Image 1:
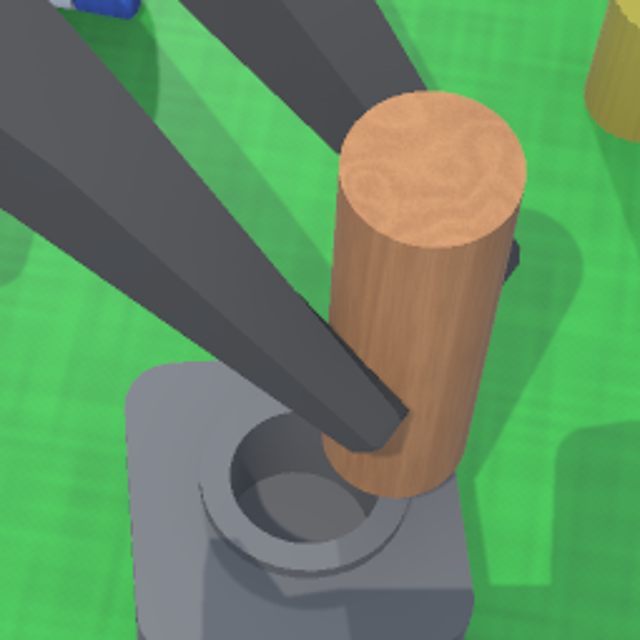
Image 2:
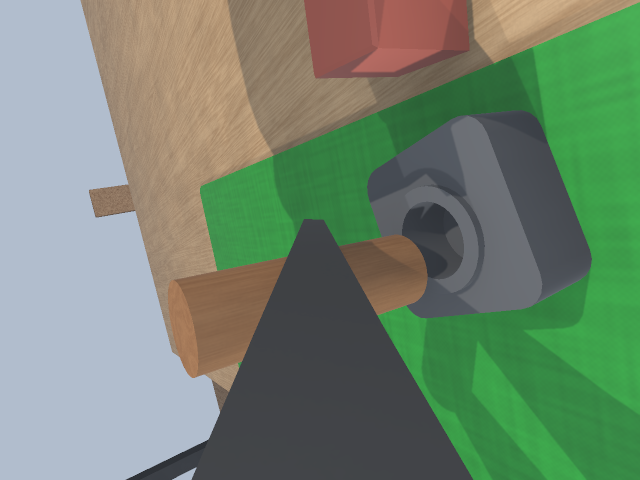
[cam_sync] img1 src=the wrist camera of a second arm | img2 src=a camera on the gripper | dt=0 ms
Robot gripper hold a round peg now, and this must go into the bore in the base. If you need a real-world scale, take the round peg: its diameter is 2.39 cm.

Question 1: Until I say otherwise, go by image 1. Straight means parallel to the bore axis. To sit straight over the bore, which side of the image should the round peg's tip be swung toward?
Left

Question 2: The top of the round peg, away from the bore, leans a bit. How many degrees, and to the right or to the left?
2° to the left

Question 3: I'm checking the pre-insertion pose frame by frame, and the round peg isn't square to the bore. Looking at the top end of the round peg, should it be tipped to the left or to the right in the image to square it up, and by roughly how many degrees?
To the right, about 2°

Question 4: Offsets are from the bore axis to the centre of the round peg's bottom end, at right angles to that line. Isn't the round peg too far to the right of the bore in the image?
Yes

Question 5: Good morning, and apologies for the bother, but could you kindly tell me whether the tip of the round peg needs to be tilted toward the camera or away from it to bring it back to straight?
Toward

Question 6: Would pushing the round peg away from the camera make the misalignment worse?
Yes

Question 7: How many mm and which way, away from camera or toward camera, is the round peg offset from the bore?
9.4 mm away from the camera.
